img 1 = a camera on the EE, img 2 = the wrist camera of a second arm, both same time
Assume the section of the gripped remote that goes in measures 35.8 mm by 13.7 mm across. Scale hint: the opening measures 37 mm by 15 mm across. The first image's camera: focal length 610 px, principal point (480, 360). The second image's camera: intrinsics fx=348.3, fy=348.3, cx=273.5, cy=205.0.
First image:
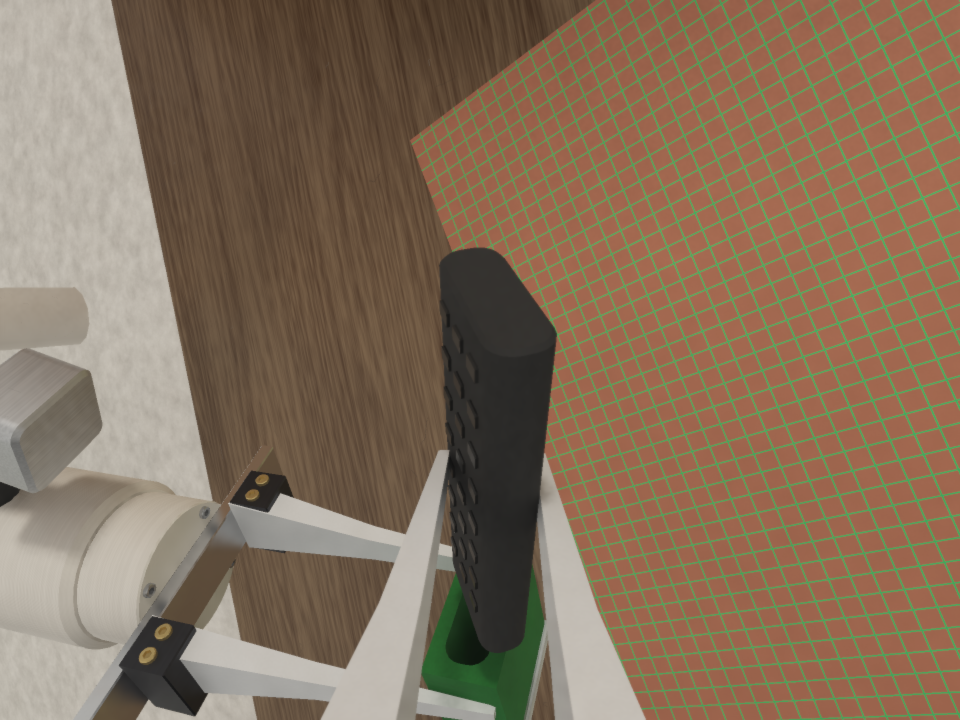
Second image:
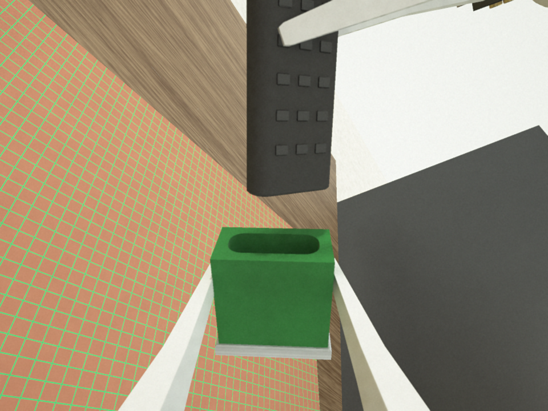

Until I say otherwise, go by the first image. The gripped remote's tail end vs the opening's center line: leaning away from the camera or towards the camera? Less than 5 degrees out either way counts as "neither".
towards
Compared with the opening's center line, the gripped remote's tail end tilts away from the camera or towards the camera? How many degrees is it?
towards, 7 degrees
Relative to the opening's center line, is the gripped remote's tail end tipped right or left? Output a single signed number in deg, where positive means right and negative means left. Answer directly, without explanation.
9
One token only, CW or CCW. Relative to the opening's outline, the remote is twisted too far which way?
CCW
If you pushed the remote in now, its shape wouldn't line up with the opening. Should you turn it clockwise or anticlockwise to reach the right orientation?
Turn it clockwise.
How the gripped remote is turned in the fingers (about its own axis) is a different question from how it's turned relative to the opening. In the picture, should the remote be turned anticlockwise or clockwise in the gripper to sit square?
clockwise
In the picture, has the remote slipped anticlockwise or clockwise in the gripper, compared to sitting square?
anticlockwise
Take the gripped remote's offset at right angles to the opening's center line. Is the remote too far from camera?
No
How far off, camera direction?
9 mm too close to the camera.
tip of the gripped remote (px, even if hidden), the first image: (487, 595)
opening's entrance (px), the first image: (479, 610)
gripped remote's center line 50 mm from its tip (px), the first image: (489, 493)
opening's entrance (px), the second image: (273, 243)
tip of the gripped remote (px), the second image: (289, 190)
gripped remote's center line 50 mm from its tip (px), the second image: (293, 56)
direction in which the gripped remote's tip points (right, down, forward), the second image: [-0.02, 0.97, 0.26]
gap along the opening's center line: 20 mm
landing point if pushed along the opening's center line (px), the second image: (288, 233)
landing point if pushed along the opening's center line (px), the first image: (497, 631)
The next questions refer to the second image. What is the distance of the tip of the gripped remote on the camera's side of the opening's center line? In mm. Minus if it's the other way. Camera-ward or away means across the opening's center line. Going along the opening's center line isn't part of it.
-8
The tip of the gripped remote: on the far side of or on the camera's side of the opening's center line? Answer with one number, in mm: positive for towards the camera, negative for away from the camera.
-8
